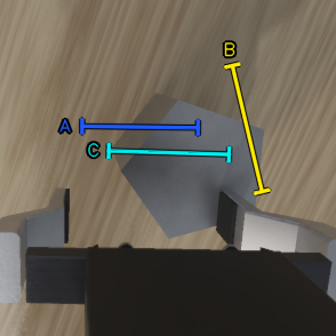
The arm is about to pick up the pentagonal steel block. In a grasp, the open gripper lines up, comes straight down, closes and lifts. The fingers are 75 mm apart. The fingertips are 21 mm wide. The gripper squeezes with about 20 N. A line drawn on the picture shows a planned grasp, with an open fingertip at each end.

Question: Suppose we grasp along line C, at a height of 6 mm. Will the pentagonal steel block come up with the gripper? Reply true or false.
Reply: true
